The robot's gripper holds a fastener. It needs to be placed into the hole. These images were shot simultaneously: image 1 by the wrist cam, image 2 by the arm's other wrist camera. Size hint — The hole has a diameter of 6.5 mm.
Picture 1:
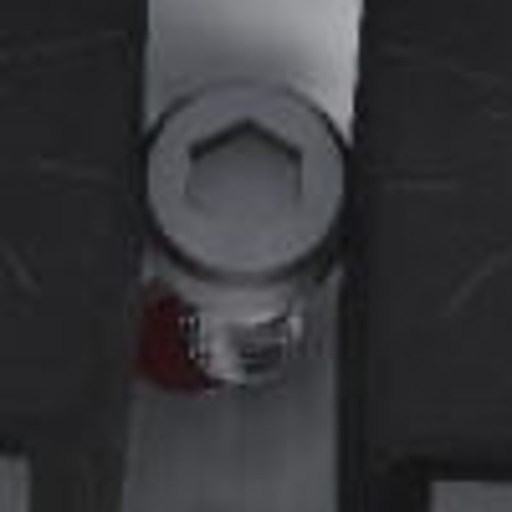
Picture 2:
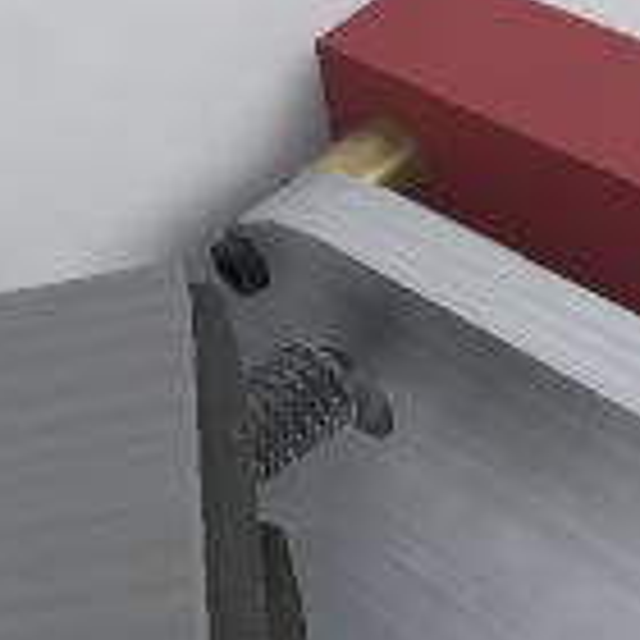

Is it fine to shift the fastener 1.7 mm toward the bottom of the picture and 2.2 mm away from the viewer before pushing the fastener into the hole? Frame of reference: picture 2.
Not yet. Swing the fastener's back end 3 degrees toward the bottom of the picture and 3 degrees toward the viewer, pivoting on its tip. Then make that move, and guide it straight in.
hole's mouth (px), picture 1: x=185, y=330
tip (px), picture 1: x=240, y=327
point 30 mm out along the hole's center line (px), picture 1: x=177, y=163
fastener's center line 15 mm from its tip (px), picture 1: x=243, y=231
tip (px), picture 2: x=325, y=378
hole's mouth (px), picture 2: x=353, y=393
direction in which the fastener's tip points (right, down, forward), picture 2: [0.80, -0.54, 0.26]
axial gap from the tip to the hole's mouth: 1.8 mm
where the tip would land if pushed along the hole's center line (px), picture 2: x=348, y=360
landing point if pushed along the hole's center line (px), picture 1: x=240, y=335
